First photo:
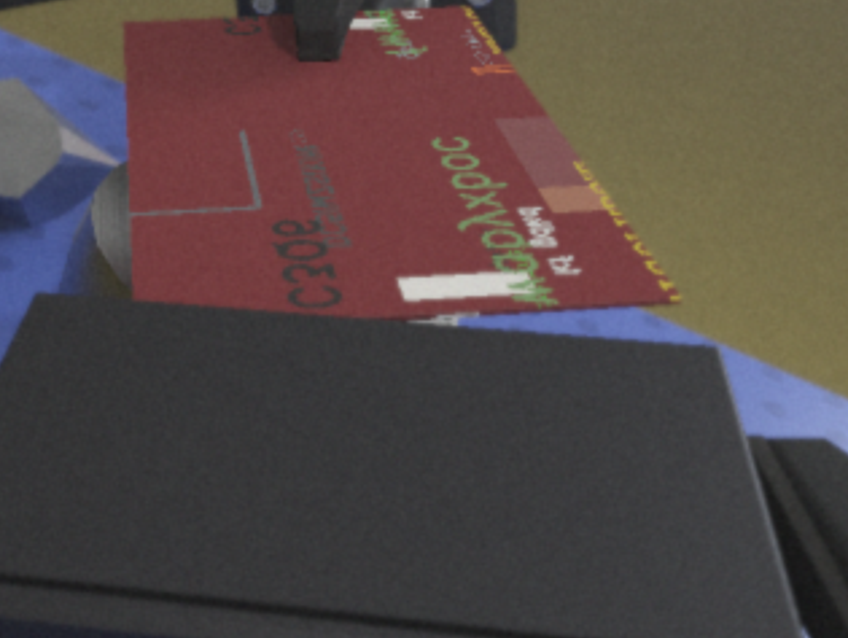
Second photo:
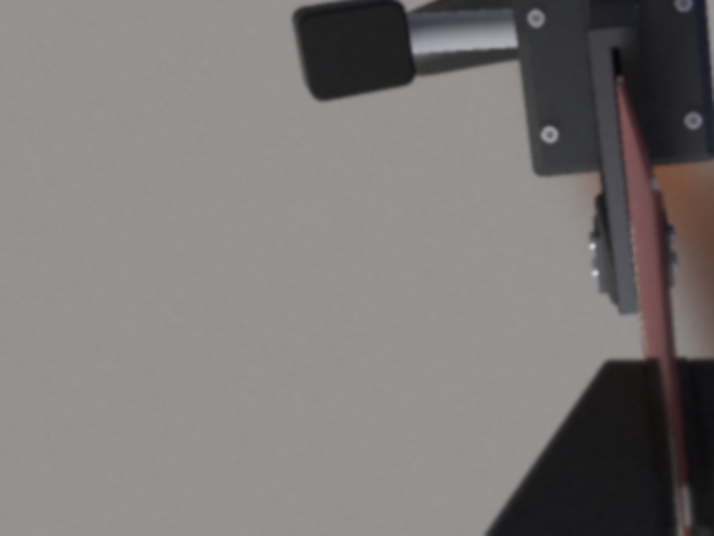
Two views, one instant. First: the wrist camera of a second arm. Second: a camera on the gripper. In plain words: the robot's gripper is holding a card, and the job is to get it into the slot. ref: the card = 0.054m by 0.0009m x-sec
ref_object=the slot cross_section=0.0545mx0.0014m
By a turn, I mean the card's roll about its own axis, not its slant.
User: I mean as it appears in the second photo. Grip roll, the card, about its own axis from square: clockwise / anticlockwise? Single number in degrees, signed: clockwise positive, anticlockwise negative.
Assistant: -5
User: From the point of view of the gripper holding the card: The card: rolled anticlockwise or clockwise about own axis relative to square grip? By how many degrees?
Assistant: 5° anticlockwise
